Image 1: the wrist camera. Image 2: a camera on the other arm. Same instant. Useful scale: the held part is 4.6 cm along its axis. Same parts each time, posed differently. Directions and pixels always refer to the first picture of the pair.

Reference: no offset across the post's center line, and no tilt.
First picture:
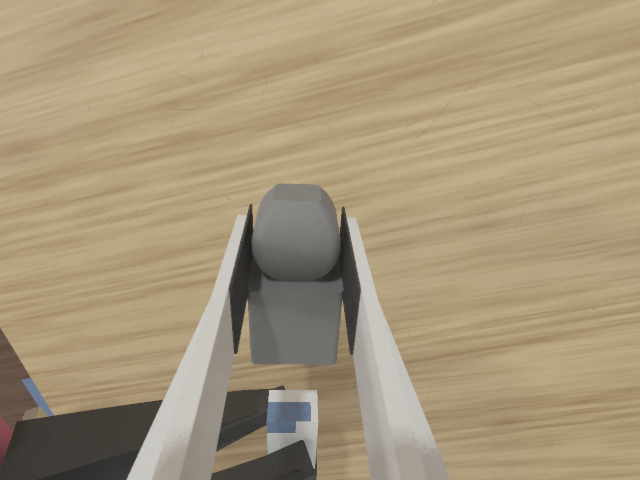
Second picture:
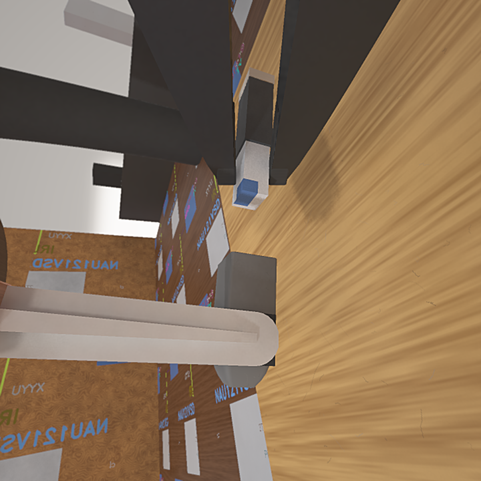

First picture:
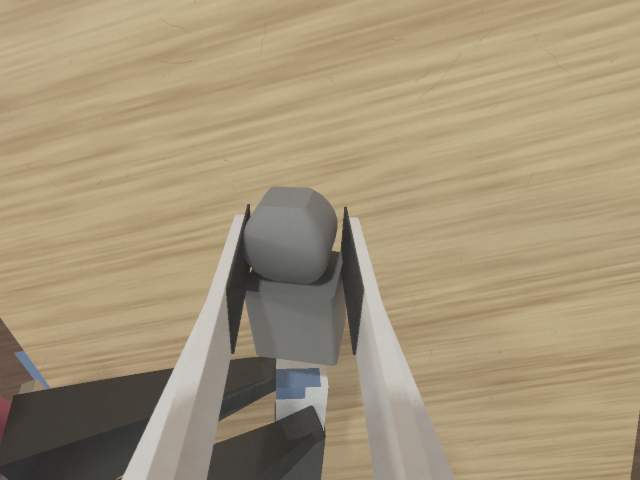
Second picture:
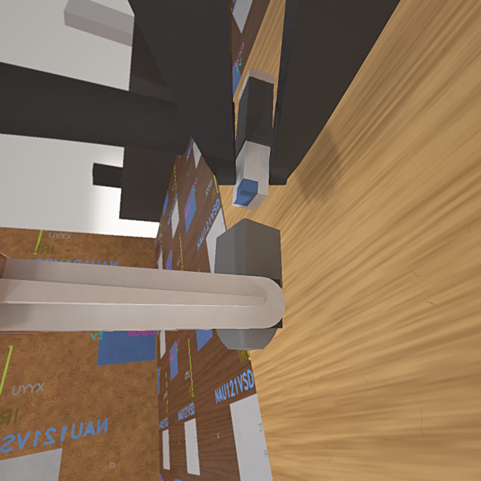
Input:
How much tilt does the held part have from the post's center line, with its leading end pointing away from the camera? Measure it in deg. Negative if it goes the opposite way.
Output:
0
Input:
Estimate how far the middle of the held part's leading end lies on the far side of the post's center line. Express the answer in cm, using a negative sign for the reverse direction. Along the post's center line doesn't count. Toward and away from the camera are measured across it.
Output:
0.0
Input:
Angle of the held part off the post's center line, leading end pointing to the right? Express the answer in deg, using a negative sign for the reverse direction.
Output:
6
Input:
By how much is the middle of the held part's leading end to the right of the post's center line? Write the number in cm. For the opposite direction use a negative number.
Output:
0.0
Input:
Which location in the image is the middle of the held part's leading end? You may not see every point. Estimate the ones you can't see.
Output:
(302, 335)
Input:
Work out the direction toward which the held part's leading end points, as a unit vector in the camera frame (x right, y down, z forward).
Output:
[0.06, 0.83, 0.56]

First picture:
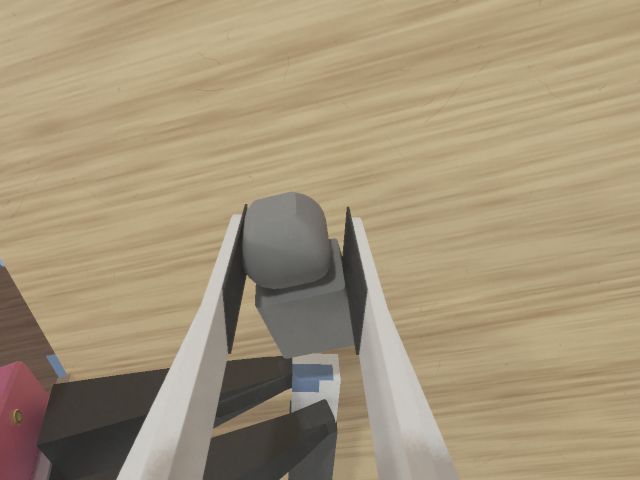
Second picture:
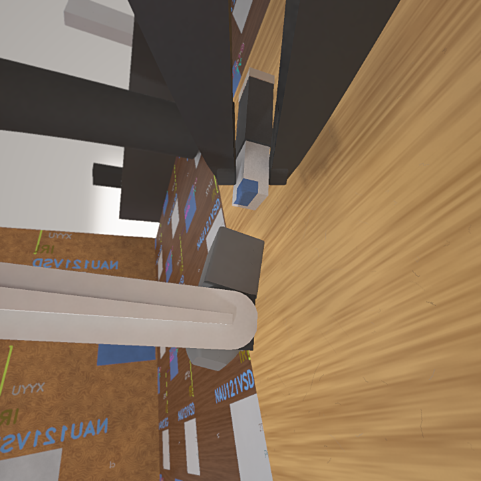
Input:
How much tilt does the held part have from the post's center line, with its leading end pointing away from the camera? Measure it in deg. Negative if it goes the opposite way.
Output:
13
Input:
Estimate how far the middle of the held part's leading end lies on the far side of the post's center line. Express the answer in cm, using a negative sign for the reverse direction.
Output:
-0.5
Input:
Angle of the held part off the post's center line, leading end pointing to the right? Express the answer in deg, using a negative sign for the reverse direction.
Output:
15
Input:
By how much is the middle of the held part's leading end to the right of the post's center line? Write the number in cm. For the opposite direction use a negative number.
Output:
0.0
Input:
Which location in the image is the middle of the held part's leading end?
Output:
(319, 324)
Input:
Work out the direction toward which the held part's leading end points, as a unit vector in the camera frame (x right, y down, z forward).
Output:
[0.23, 0.72, 0.65]
